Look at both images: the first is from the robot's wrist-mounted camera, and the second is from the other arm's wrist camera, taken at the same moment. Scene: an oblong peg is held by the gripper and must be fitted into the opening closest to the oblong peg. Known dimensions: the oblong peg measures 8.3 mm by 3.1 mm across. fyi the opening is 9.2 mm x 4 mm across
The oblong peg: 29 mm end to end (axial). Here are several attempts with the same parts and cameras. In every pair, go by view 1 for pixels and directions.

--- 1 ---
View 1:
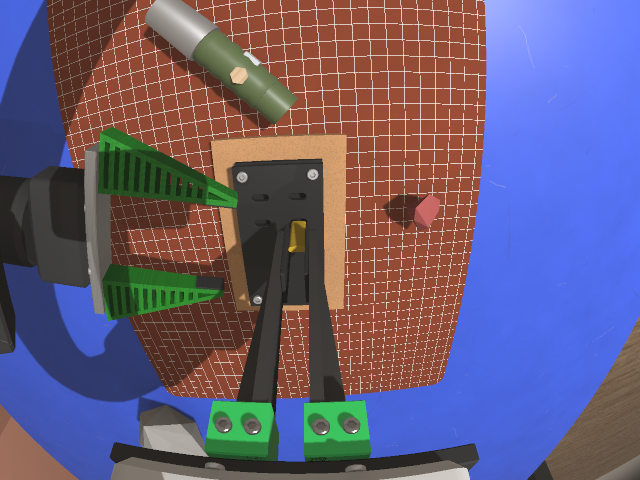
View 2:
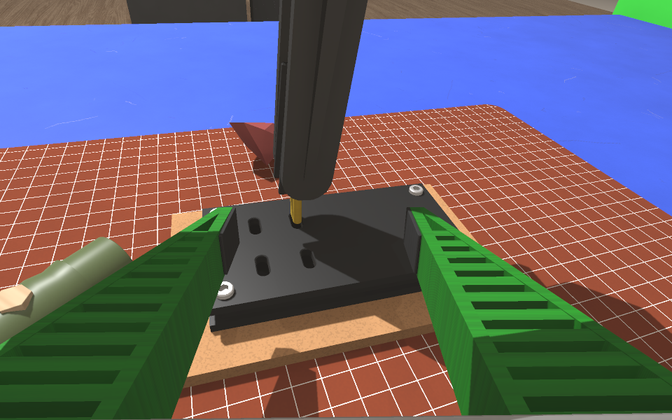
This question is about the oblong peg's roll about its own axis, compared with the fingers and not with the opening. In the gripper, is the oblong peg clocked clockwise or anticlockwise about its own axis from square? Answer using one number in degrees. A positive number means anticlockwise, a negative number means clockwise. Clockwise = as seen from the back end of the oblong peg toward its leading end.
0.0
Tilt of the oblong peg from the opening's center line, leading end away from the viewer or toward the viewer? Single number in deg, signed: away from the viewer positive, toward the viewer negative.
0.0
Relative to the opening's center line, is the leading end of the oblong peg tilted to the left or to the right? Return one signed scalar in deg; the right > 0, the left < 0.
0.0
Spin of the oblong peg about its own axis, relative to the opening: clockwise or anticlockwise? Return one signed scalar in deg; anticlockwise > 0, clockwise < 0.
0.0

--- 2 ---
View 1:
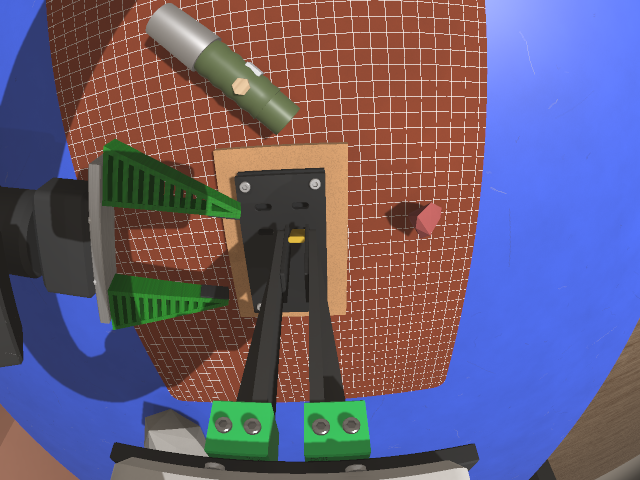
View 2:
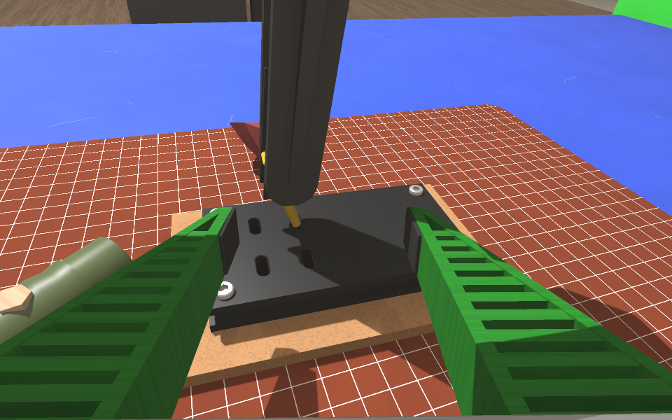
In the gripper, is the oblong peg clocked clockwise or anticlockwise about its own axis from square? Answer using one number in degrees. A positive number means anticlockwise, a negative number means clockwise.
-1.6
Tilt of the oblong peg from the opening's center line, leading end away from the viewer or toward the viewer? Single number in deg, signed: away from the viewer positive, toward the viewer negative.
+18.8
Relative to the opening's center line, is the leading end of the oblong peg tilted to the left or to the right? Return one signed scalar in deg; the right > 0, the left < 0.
+1.3
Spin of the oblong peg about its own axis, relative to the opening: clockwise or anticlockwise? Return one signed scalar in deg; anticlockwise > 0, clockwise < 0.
-2.2

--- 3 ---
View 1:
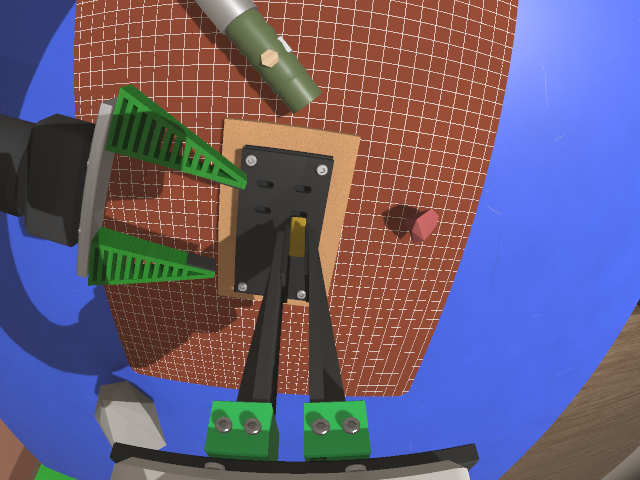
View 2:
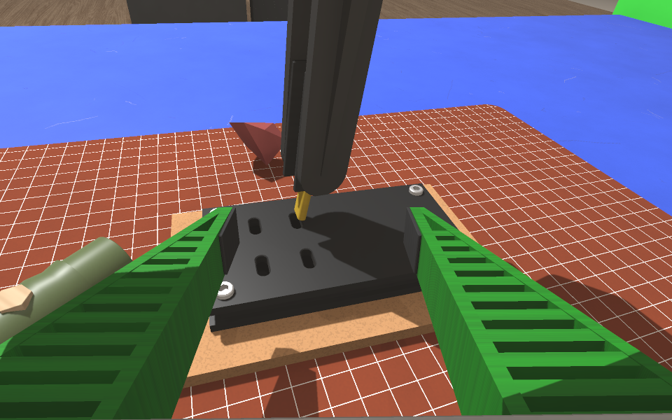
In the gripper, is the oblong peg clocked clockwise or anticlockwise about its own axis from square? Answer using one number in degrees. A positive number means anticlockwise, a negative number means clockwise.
-9.3
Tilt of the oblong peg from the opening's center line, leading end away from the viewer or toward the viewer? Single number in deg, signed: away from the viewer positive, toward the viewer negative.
-10.7
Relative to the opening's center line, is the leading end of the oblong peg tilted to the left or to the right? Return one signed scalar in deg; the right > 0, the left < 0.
-1.2
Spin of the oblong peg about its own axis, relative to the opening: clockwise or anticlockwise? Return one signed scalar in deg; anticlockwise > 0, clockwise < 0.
+0.8

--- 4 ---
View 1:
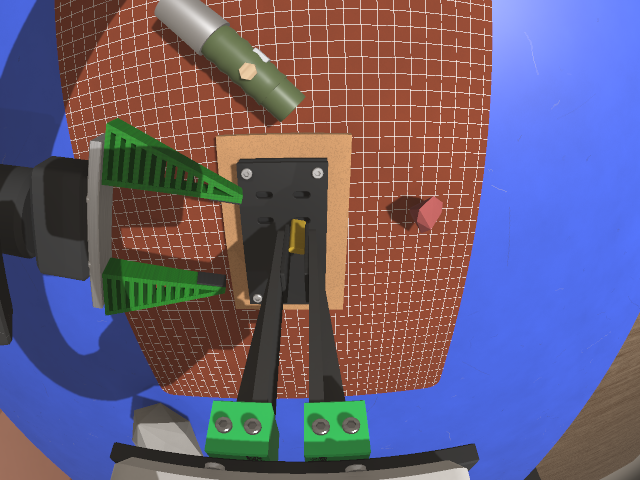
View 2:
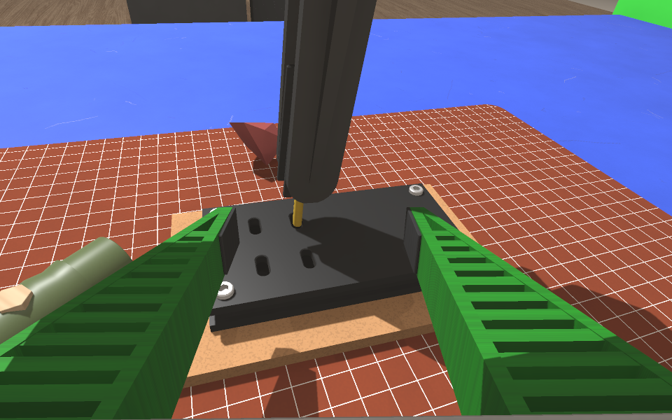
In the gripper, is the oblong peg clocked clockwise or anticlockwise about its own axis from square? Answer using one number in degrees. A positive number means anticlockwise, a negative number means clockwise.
-12.9
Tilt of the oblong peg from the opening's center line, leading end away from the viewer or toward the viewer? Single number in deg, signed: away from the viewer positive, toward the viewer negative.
-3.6
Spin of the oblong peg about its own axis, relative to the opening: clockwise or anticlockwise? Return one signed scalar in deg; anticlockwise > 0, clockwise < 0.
-11.2
